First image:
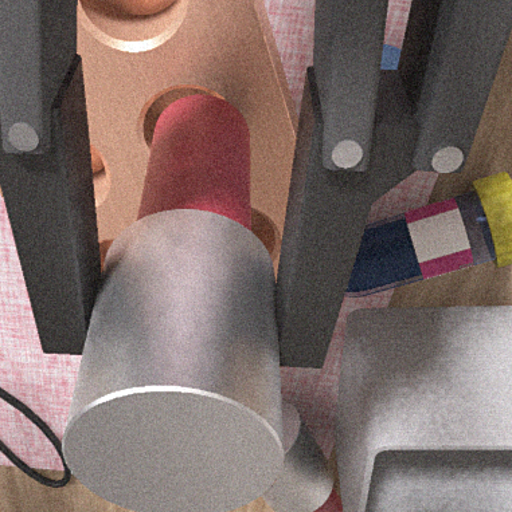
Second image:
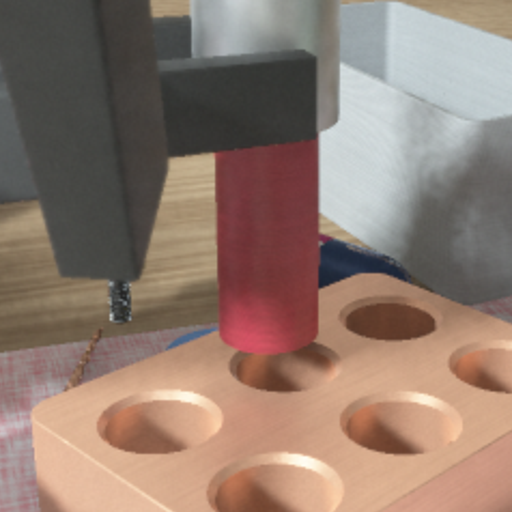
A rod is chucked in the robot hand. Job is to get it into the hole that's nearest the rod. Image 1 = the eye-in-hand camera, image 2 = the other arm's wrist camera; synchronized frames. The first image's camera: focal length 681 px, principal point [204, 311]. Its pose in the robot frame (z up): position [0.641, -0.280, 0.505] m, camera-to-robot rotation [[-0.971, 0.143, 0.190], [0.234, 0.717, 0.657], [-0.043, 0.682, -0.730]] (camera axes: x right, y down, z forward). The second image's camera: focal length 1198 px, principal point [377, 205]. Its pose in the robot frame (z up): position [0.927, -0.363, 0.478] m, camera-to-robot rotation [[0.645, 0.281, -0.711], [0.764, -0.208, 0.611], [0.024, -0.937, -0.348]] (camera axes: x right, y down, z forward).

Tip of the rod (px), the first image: [202, 140]
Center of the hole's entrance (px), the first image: [188, 134]
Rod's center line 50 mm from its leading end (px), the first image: [192, 242]
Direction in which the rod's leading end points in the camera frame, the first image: [0.04, -0.68, 0.73]
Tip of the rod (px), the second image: [268, 331]
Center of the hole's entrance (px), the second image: [285, 364]
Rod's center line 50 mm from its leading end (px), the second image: [267, 165]
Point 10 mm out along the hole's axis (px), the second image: [285, 333]
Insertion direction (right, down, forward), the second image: [-0.02, 0.94, 0.35]
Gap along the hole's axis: 9 mm
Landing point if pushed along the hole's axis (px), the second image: [269, 359]
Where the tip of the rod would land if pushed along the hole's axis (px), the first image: [203, 125]

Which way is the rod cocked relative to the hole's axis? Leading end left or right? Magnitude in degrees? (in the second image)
0 deg

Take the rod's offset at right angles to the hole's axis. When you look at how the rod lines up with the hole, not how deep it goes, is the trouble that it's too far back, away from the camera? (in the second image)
Yes

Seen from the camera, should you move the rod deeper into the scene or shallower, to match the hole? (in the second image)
Shallower

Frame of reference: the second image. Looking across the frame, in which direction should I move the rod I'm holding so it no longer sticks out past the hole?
To the right.

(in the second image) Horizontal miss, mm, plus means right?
-5 mm

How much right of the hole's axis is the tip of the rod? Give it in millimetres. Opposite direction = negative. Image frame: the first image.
4

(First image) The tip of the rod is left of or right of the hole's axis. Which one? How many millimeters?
Right, 4 mm
